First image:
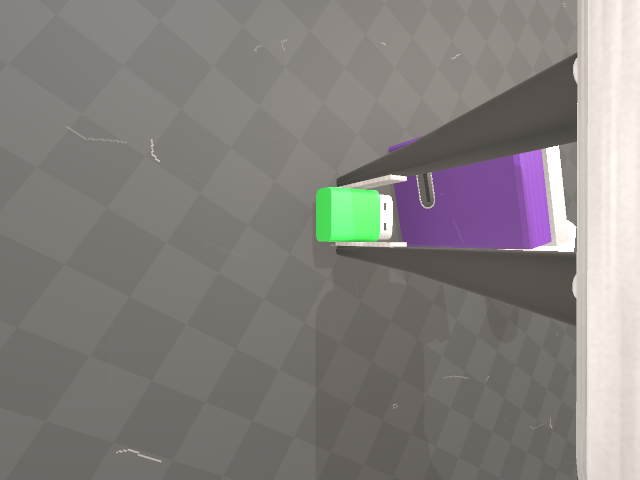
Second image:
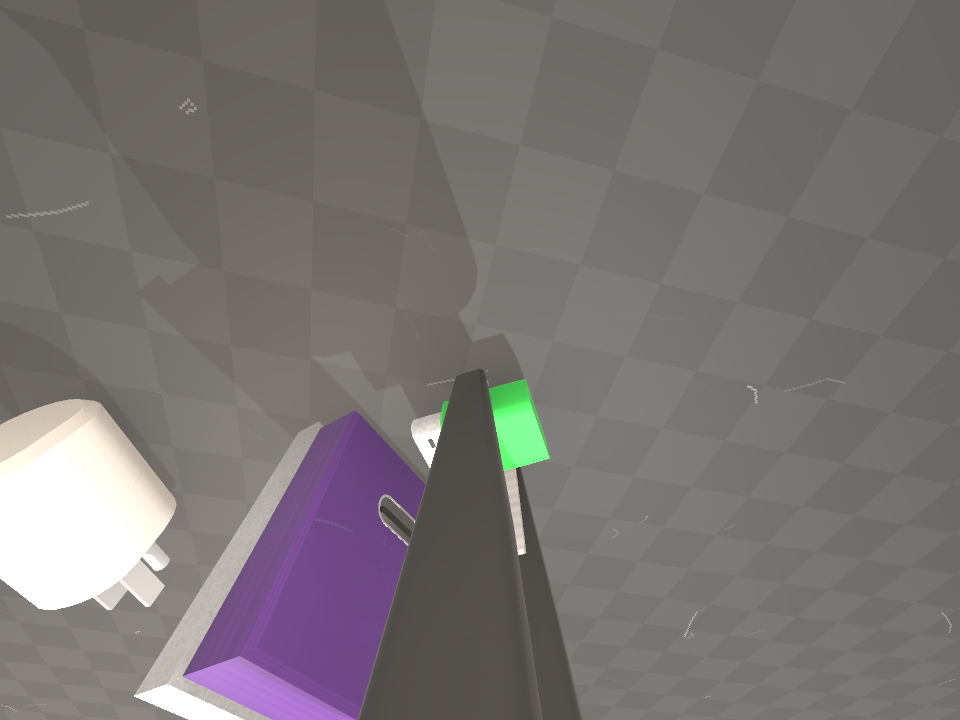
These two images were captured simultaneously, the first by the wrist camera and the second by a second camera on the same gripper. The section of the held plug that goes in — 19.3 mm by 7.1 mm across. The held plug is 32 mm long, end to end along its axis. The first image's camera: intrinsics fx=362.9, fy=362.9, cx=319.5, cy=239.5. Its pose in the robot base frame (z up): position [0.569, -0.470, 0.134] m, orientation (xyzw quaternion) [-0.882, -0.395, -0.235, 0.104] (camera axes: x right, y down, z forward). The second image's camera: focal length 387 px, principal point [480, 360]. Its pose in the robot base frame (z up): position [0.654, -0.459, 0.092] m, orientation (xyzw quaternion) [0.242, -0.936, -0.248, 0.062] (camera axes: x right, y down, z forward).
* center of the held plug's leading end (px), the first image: [387, 217]
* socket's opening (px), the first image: [425, 184]
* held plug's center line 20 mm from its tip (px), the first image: [349, 215]
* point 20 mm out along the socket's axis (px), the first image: [389, 190]
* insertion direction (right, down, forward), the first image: [0.85, -0.20, 0.49]
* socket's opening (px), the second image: [402, 524]
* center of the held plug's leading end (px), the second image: [425, 449]
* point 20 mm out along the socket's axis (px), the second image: [465, 498]
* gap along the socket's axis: 14 mm
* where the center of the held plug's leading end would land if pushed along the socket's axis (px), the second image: [386, 467]
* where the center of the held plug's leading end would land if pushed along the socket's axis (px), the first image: [410, 212]
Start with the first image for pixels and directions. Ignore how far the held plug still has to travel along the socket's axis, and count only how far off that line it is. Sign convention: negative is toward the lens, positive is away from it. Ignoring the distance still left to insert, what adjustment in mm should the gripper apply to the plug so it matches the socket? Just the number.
-12
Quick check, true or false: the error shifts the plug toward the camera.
False
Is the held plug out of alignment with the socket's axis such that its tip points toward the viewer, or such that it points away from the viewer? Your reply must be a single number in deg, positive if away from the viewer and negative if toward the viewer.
0
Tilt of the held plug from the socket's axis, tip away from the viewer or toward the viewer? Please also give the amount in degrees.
0°
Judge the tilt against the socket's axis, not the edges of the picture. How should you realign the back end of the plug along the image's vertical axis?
Tilt it down
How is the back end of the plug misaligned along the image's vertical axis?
Tilted up
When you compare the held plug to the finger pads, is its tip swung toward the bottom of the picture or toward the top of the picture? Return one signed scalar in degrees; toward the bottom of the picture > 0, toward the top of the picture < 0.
0
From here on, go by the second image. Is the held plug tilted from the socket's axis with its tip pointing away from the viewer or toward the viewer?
toward
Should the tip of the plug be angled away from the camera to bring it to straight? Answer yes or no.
yes
